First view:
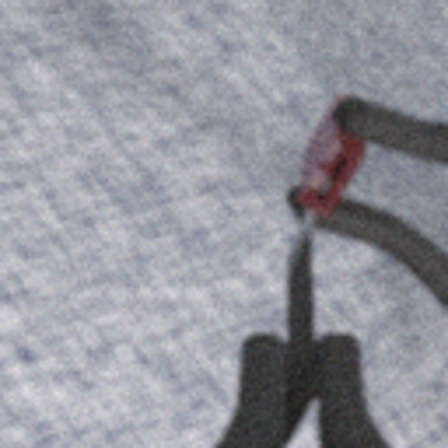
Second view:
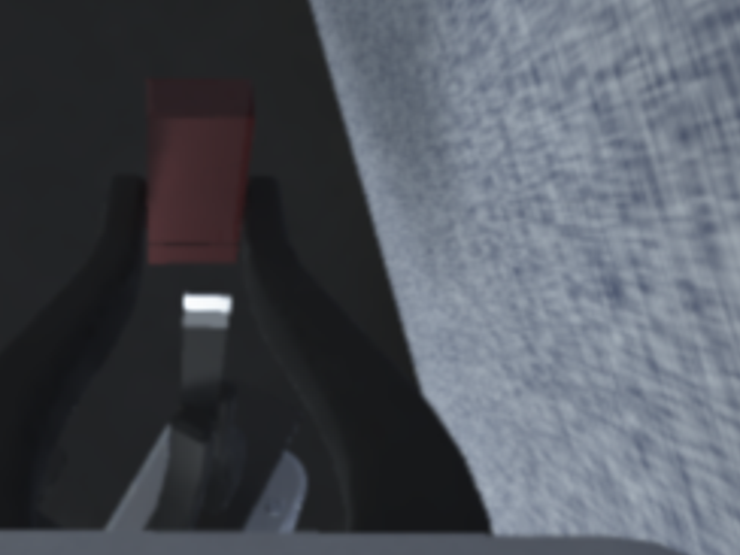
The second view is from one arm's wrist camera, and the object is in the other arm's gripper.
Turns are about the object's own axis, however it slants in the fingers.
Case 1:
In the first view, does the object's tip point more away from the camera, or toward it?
Away
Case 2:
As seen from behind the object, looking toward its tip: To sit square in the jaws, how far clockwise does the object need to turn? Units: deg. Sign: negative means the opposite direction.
-27
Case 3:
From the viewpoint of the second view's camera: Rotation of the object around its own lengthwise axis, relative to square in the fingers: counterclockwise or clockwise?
Counterclockwise
